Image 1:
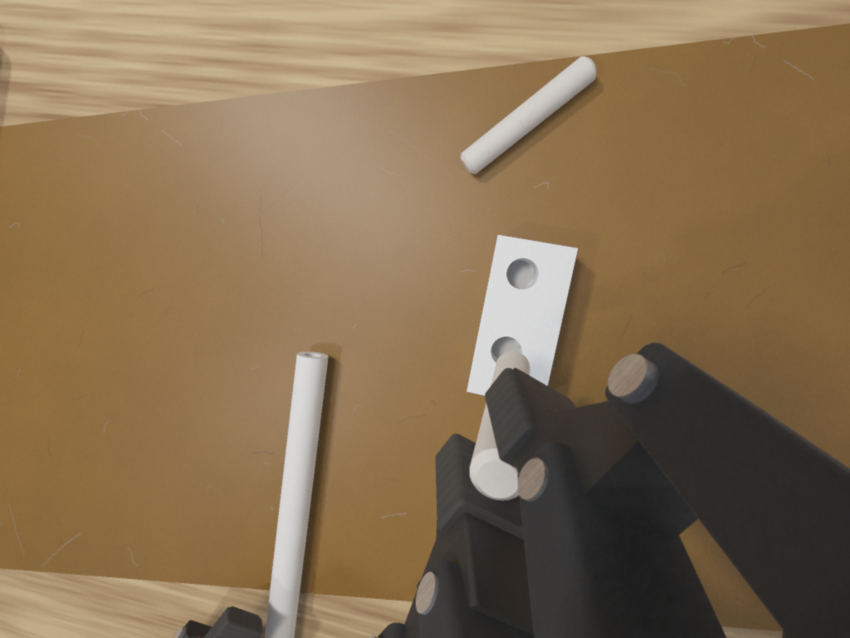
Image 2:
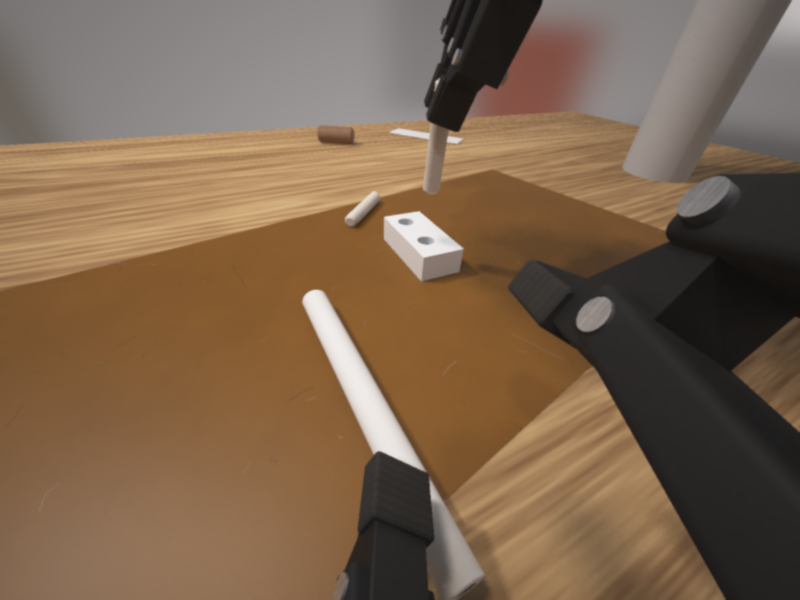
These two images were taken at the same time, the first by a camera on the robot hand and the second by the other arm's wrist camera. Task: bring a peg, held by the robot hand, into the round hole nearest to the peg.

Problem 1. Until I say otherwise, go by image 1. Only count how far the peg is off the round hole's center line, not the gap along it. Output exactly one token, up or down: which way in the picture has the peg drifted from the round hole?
up
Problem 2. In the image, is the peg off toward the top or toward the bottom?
Top
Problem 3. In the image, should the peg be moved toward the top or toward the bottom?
Bottom
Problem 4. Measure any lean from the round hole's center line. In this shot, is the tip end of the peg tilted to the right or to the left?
It's tilted to the right.
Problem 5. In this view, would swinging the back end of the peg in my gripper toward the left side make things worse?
Yes
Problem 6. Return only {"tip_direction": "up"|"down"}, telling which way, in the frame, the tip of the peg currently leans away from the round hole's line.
{"tip_direction": "up"}
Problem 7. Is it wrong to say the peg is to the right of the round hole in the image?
No
